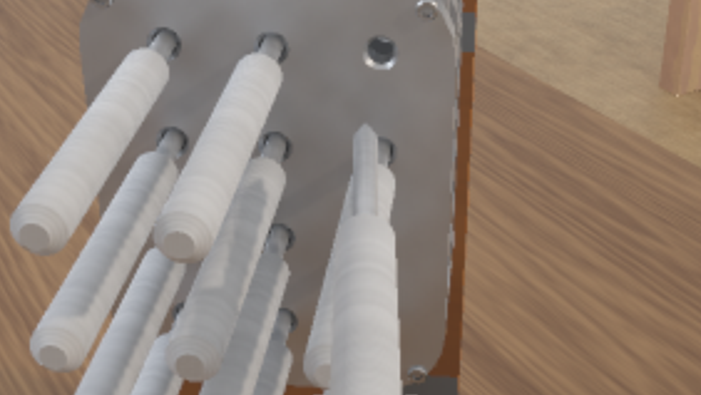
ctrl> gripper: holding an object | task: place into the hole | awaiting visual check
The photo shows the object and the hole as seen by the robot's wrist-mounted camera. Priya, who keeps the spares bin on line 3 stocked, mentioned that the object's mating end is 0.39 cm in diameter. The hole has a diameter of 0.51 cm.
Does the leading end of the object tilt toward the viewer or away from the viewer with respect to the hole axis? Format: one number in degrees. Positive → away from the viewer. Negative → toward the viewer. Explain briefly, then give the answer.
If it were straight, the object would be seen about 26° from end-on
It's seen about 25° from end-on
Its back end leans 26 - 25 = 1° toward the viewer, so its leading end points away from the viewer
Answer: 1
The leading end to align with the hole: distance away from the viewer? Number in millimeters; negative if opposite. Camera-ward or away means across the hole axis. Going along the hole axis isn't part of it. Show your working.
Leading end at (365, 124), hole at (380, 52)
Gap along the axis ≈ 25.8 mm
Pushed straight in, it lands at (380, 65)
Its miss has a component of 11.7 px away from the viewer
Scale that way ≈ 5.07 px/mm
Offset = 11.7 / 5.07 = 2.3 mm
Answer: -2.3
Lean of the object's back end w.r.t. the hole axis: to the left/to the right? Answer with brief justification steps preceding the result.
Leading end at (365, 124)
50 mm back along its center line: (365, 285)
If it were straight, that would be at (324, 284)
The difference has a component of 40.1 px to the right
At about 7.59 px/mm, that's 40.1 / 7.59 = 5.3 mm
Its back end leans asin(5.3 / 50) = 6° that way, so its leading end points to the left
Answer: Right
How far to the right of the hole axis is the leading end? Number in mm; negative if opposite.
0.6
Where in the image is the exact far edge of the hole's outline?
(377, 65)
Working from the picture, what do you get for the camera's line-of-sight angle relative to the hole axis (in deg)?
22
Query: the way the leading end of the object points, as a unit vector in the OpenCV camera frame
[0.00, -0.50, 0.86]
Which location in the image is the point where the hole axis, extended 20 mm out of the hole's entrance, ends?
(368, 97)
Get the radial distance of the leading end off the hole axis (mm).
2.4
